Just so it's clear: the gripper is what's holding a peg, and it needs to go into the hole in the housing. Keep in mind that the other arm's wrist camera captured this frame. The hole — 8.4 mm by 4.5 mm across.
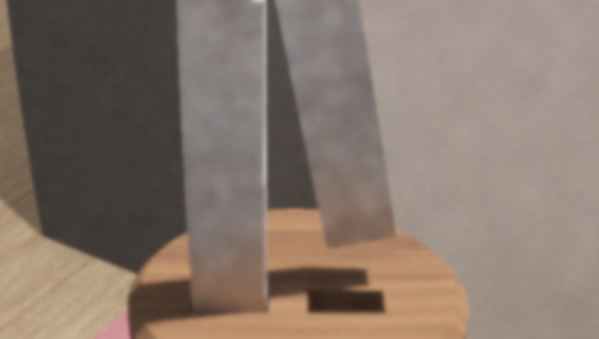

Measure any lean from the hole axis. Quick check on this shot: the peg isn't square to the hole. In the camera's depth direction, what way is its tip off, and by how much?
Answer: Away from the camera, 4°
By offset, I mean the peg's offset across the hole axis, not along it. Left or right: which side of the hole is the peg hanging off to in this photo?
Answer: right
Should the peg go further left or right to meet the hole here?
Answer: left
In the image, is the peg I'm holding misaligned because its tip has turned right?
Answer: Yes
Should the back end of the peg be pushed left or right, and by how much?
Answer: Right, 11°
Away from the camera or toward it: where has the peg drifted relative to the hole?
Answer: Away from it
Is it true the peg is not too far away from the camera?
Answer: No
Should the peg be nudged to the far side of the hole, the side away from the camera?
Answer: No
